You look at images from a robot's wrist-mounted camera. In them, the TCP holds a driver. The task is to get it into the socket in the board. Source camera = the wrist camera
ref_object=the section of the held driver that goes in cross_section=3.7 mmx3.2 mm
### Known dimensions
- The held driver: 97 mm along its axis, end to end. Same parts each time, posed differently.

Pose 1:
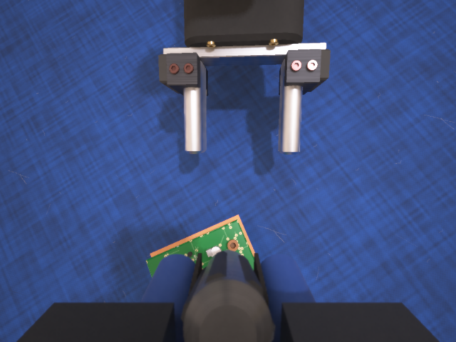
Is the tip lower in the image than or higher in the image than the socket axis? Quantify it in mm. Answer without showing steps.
lower, 1.4 mm

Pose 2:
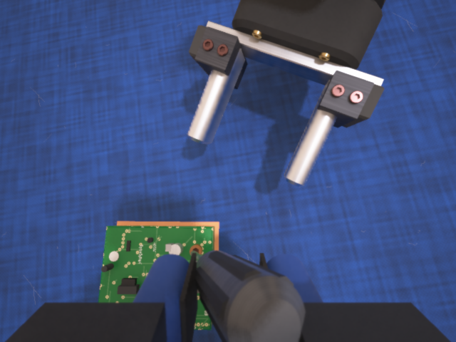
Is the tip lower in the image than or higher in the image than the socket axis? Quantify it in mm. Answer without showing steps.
lower, 0.1 mm

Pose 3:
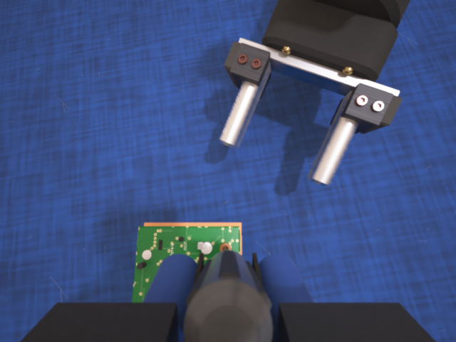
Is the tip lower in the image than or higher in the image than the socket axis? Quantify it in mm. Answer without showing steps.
lower, 0.5 mm

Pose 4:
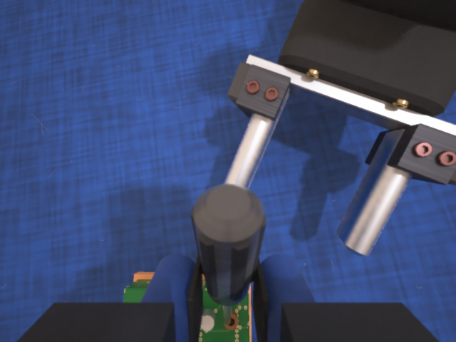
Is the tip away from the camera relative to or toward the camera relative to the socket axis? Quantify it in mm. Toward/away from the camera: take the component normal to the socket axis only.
toward, 0.9 mm

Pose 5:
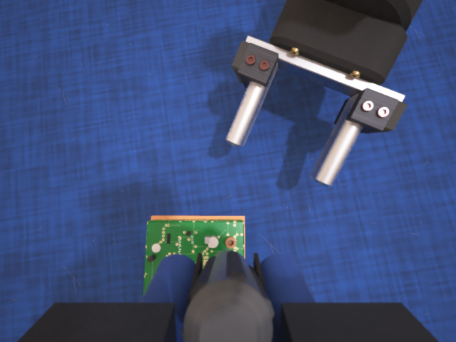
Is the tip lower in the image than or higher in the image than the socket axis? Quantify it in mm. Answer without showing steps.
lower, 1.6 mm

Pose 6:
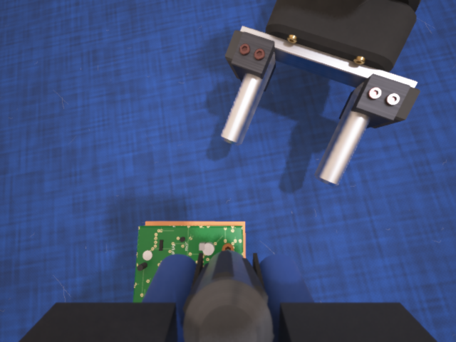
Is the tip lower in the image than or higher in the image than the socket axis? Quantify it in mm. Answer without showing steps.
0.0 mm

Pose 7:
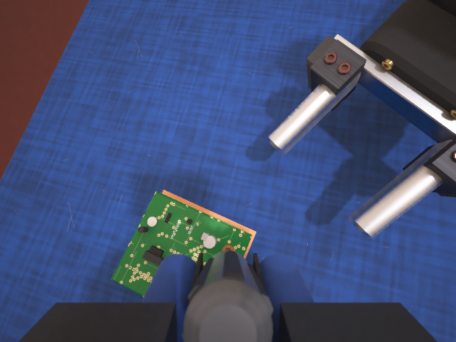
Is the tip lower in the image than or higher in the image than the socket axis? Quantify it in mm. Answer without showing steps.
0.0 mm
